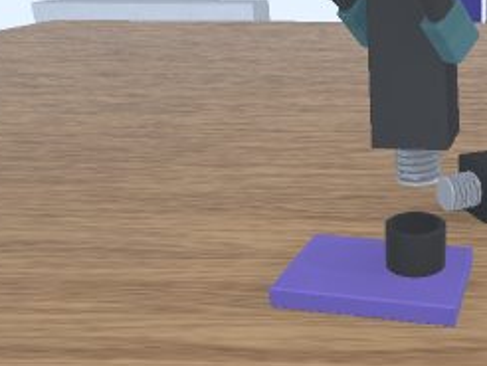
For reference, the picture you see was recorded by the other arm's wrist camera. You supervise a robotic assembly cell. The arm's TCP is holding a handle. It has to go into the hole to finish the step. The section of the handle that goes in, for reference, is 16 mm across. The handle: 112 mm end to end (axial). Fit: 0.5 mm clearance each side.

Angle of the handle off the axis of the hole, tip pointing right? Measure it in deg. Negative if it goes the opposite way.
2

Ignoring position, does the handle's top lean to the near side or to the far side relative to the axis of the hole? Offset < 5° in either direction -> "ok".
ok

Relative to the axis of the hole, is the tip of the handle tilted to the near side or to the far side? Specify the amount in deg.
0°

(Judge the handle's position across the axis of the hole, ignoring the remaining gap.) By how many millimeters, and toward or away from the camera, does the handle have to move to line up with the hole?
4 mm toward the camera.

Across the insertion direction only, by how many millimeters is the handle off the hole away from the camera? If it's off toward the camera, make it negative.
+4 mm
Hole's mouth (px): [415, 223]
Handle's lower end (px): [419, 178]
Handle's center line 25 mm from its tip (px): [416, 105]
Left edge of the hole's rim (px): [390, 223]
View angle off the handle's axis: 70°
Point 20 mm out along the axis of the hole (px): [415, 167]
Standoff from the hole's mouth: 0.015 m
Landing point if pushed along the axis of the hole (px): [419, 218]
